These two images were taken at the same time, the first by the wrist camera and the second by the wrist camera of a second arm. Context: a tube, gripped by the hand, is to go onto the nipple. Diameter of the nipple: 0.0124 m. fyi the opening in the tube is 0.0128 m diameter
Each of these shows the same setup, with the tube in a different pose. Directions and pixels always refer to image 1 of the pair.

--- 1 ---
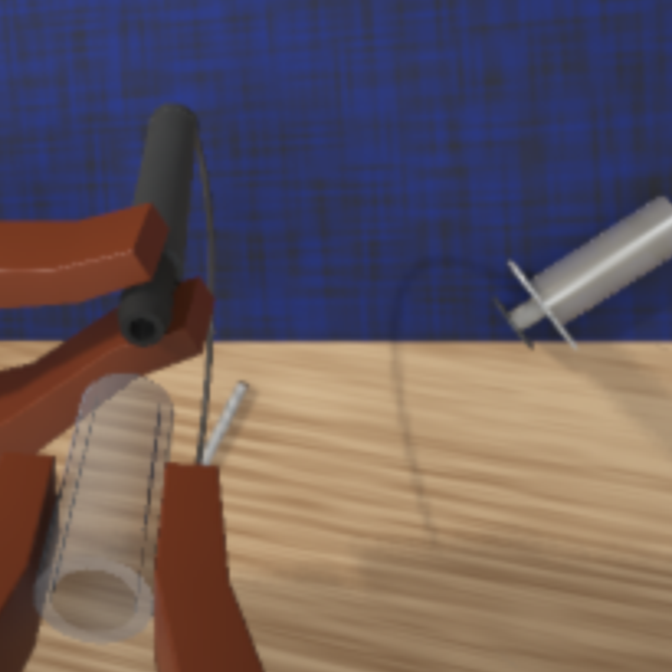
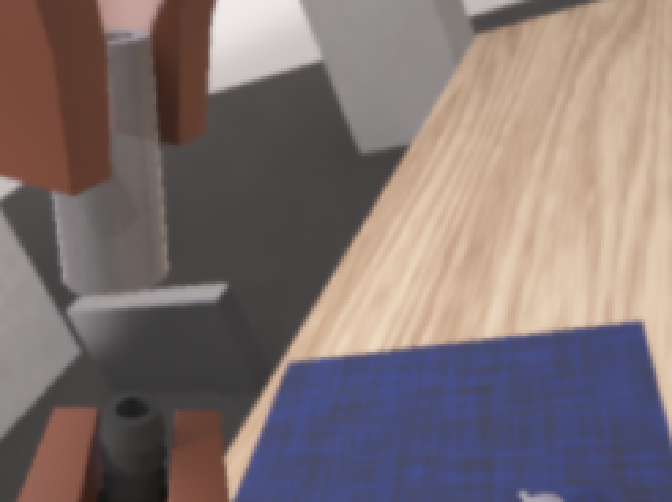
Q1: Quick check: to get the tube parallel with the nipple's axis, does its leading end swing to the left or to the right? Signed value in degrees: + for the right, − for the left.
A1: -1

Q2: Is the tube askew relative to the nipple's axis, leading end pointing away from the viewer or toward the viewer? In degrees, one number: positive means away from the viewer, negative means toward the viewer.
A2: 4

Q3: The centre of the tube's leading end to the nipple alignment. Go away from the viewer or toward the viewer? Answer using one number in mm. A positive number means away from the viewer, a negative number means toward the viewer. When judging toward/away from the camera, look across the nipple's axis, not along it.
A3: 2.7

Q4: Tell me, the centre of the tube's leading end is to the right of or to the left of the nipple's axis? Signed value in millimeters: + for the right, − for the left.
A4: -0.3
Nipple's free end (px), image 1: [142, 329]

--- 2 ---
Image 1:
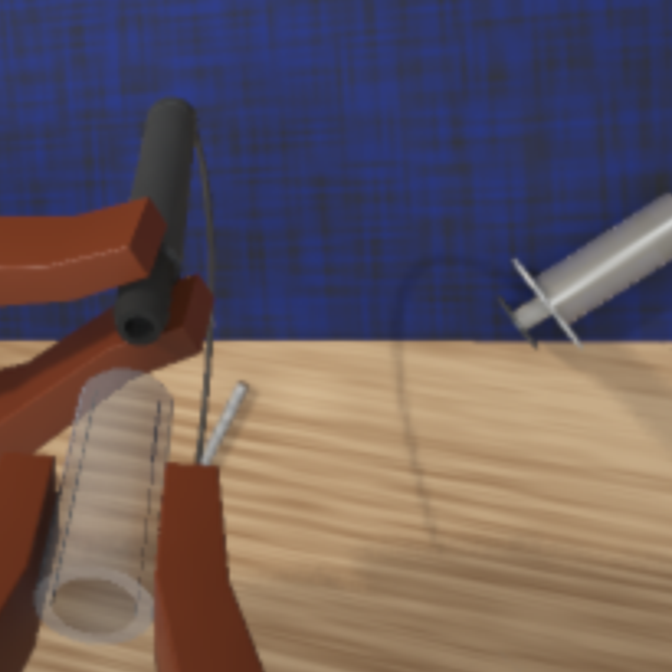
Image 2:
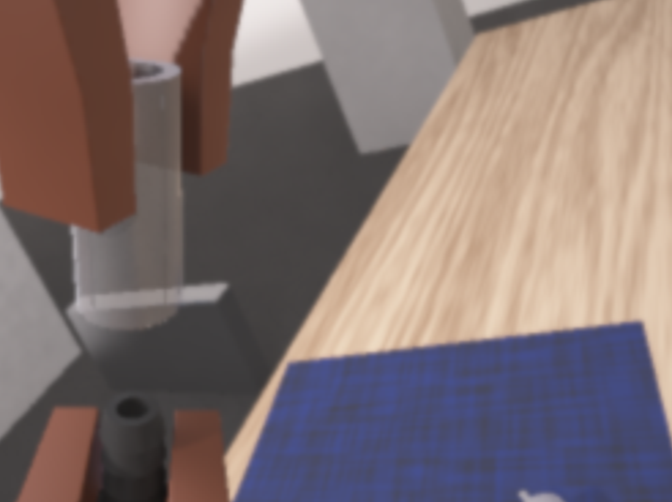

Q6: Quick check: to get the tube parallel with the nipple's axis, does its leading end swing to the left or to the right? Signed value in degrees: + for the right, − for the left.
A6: 0

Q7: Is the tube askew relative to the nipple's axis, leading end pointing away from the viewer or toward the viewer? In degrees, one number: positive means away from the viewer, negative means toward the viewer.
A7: 0

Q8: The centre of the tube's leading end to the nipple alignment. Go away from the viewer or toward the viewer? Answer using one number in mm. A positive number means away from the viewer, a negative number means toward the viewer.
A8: 0.0

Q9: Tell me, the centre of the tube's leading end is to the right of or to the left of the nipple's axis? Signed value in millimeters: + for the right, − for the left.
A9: 0.0
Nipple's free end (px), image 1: [138, 328]

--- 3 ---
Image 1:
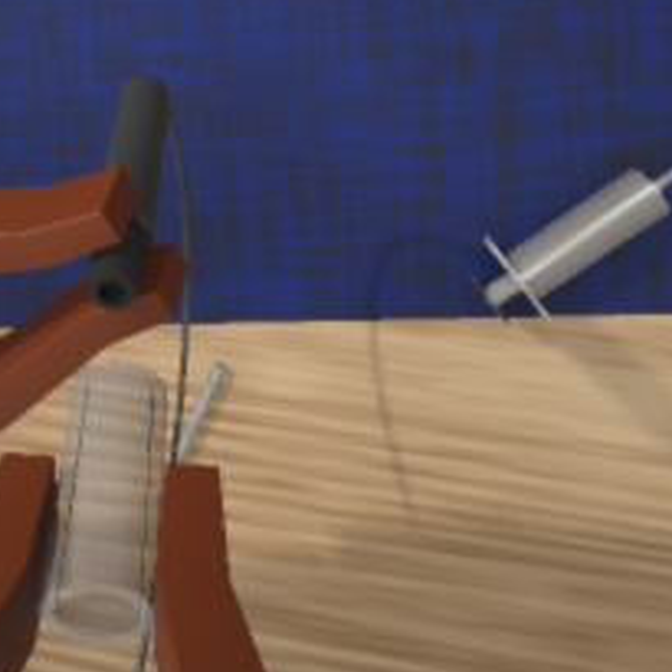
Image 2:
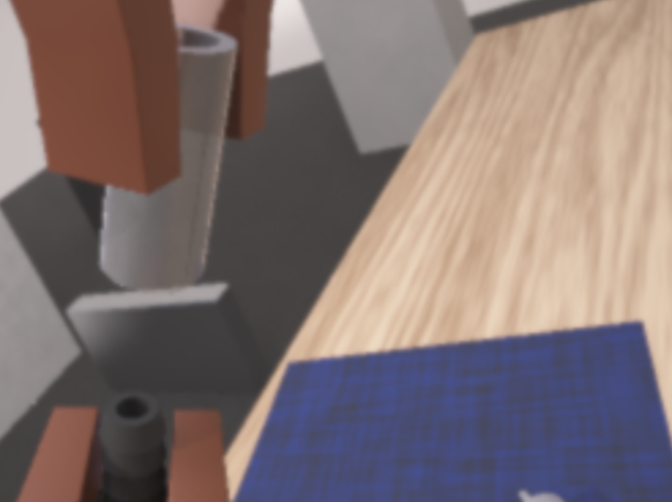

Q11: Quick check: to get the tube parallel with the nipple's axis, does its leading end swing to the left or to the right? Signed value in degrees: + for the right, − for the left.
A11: 2

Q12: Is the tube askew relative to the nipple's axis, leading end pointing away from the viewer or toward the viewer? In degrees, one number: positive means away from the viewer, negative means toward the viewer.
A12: -8

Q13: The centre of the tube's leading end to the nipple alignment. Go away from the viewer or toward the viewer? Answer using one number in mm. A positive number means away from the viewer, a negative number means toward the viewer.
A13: -1.2

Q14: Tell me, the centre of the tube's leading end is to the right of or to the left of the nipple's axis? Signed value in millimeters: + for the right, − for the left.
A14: 4.5
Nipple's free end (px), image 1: [112, 292]
